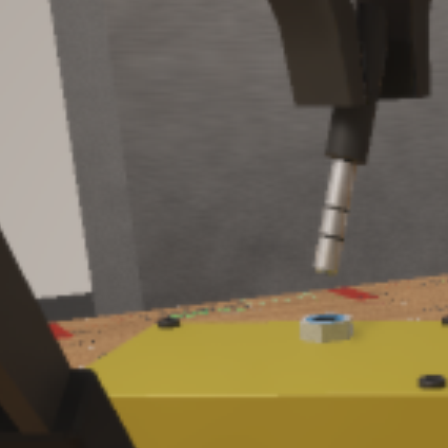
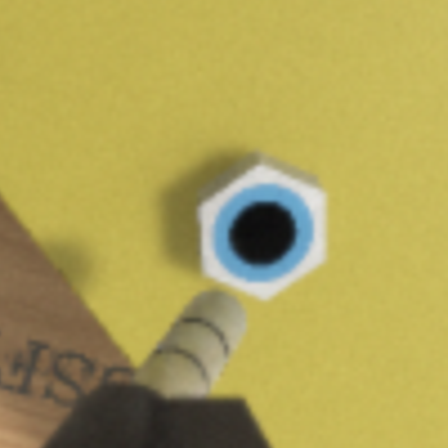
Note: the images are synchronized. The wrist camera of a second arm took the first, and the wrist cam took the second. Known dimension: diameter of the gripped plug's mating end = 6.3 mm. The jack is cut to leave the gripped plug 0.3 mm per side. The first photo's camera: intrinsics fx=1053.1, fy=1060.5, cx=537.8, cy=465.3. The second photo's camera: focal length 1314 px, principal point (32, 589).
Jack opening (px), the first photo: (325, 318)
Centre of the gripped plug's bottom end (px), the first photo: (325, 273)
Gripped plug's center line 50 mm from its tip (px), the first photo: (359, 82)
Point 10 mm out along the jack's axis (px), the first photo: (323, 280)
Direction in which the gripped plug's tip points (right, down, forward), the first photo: [-0.20, 0.97, 0.11]
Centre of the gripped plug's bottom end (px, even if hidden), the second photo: (217, 317)
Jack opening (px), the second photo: (262, 234)
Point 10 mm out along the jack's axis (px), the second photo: (272, 269)
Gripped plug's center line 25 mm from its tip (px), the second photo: (147, 420)
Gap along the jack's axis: 10.6 mm
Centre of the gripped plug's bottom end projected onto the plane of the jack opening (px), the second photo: (210, 277)
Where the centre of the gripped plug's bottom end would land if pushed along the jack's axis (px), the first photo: (327, 313)

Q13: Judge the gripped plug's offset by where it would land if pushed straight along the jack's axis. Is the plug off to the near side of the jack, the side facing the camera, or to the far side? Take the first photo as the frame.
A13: far

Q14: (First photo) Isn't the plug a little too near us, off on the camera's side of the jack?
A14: No

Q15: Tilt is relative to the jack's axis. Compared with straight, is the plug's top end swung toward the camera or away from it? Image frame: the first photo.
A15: The top end is swung away from the camera.

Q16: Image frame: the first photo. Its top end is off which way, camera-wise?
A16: Away from the camera.

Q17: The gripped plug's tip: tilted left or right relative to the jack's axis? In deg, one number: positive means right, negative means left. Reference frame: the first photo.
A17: -14

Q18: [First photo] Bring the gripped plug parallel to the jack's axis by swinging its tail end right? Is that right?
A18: No

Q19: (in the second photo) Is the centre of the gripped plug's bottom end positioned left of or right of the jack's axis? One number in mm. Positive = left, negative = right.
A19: +6.2
